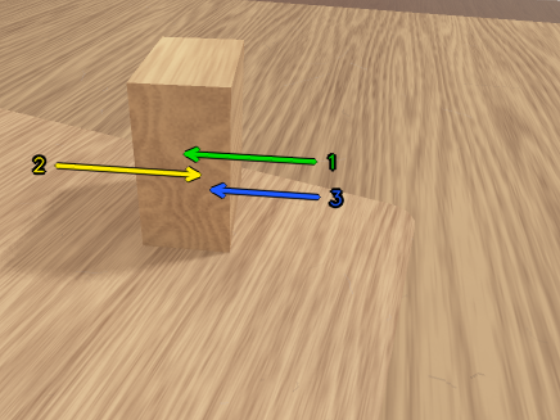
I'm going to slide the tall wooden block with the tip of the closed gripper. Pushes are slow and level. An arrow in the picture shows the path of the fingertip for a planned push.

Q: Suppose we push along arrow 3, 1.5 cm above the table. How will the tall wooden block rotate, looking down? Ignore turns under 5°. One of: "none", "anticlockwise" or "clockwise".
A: clockwise
